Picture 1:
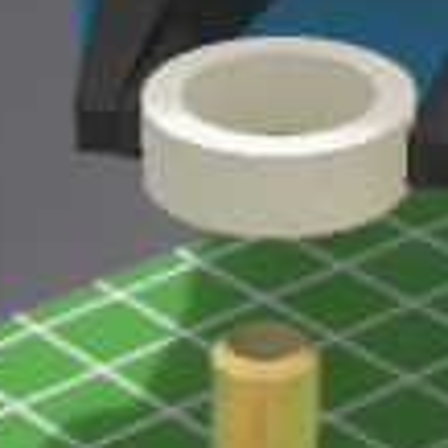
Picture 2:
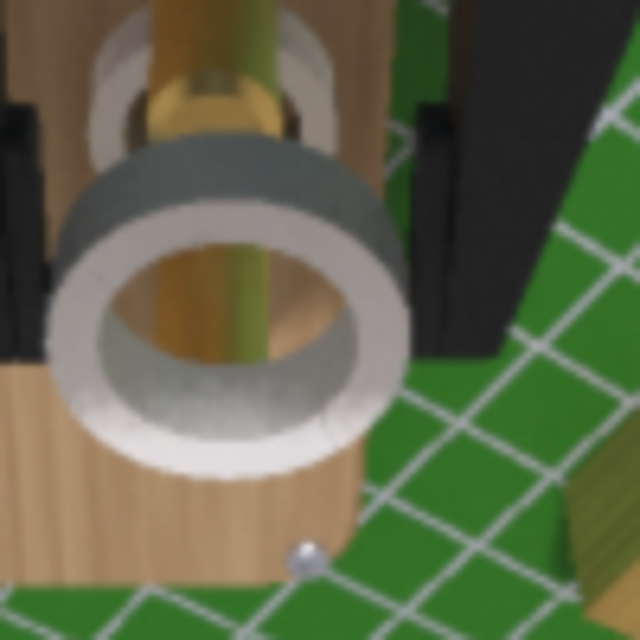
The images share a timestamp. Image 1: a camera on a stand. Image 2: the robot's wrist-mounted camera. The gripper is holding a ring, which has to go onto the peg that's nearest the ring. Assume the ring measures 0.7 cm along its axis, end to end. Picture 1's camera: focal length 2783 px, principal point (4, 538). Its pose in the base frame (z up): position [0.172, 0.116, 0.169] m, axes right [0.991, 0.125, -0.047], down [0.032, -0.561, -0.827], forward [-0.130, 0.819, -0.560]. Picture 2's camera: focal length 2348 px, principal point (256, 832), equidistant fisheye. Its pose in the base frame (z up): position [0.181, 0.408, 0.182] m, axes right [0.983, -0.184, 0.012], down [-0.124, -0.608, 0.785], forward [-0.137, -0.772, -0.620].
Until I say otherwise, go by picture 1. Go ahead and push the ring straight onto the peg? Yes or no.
Yes. It's lined up and straight, so slide it straight on.
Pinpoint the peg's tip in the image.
(264, 340)
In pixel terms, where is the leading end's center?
(277, 176)
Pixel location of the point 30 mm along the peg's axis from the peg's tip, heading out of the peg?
(267, 6)
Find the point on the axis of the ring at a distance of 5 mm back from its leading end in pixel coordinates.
(278, 120)
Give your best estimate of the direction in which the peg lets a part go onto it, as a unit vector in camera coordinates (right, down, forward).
[0.05, 0.83, 0.56]
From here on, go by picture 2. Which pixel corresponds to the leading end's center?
(227, 270)
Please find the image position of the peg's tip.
(213, 136)
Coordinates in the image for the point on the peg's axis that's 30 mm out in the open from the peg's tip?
(213, 433)
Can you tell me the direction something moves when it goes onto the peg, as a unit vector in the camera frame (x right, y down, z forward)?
[-0.01, -0.78, 0.62]
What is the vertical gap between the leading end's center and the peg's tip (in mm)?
15.2
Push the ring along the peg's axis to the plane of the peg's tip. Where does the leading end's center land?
(227, 132)
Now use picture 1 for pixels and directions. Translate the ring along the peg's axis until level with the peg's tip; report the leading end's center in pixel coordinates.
(276, 340)
